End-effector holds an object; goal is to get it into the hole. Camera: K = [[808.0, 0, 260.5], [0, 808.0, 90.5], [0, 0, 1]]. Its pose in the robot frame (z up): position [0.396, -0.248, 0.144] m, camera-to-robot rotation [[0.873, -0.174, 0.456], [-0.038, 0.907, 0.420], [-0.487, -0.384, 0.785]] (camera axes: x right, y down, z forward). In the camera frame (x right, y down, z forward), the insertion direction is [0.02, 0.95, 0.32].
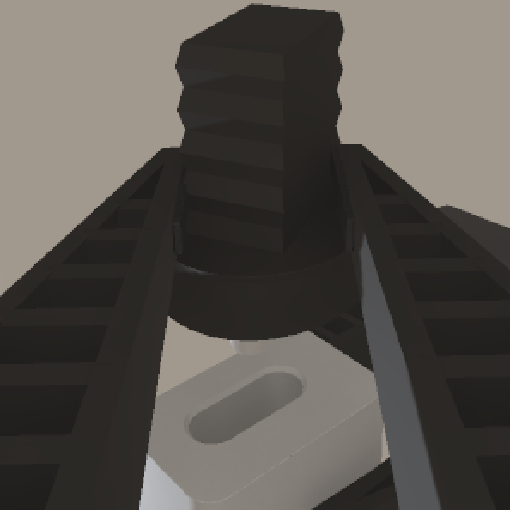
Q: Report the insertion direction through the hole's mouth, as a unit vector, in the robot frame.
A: [0.00, 0.99, -0.12]
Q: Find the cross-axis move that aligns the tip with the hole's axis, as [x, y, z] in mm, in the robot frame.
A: [-1.4, 0.8, 6.8]
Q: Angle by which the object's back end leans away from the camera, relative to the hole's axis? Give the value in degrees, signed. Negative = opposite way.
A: -1
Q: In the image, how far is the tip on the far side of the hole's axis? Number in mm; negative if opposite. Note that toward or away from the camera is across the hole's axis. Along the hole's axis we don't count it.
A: -5.4
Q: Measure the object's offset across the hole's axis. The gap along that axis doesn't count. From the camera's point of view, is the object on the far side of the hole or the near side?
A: The near side
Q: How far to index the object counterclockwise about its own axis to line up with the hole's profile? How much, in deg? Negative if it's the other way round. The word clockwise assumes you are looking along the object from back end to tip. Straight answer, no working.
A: -27
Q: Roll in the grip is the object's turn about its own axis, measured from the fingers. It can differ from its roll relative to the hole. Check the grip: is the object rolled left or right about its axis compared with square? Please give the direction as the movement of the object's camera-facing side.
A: left
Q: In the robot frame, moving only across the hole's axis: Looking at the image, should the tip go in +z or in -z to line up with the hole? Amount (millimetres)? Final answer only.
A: 6.8 mm +z
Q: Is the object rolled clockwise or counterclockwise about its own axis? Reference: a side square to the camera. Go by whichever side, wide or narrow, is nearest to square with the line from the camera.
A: clockwise
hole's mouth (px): [247, 402]
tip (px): [266, 318]
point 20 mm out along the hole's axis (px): [244, 323]
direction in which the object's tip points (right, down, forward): [0.01, 0.94, 0.34]
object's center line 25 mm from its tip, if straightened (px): [264, 206]
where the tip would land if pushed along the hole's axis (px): [268, 419]
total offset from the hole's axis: 7.0 mm
